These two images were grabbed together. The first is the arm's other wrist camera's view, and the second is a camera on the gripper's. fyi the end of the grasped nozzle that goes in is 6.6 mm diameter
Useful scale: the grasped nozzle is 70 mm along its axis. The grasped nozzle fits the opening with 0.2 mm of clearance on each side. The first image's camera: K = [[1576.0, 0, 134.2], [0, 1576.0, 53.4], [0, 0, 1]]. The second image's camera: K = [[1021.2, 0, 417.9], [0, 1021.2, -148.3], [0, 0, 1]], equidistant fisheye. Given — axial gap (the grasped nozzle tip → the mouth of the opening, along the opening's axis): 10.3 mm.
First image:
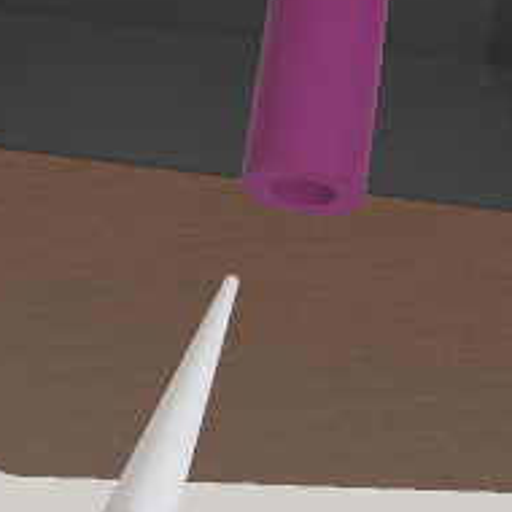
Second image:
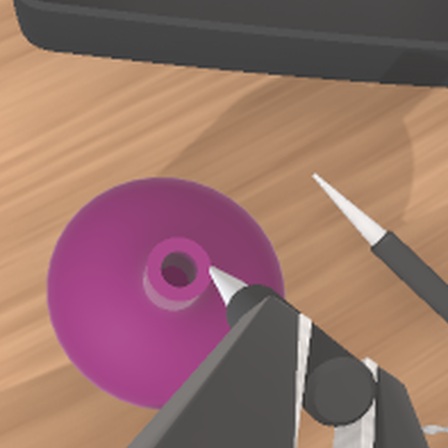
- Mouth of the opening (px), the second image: (179, 269)
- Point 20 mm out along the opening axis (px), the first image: (274, 386)
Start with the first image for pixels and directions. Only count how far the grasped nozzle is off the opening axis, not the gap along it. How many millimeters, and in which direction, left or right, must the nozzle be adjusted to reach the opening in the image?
5.6 mm, right
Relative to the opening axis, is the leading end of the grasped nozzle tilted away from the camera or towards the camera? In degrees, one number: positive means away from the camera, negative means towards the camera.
+17
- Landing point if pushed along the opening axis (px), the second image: (207, 275)
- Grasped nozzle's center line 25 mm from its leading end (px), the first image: (145, 501)
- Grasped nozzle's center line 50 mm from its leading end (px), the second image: (293, 349)
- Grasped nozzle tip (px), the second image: (212, 270)
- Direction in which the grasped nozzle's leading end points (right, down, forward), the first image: [0.34, -0.69, 0.64]
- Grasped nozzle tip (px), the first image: (232, 279)
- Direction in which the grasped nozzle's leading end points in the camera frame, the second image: [-0.41, 0.16, 0.90]
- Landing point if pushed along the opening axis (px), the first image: (247, 182)
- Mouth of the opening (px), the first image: (301, 192)
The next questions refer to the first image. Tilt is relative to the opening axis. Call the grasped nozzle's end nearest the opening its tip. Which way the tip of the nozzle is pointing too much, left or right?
It points too much to the right.
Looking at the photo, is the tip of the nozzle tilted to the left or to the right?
To the right.
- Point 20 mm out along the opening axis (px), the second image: (185, 258)
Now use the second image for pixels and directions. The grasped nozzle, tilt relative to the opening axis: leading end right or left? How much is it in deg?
Left, 9°
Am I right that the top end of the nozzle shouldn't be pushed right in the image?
Yes
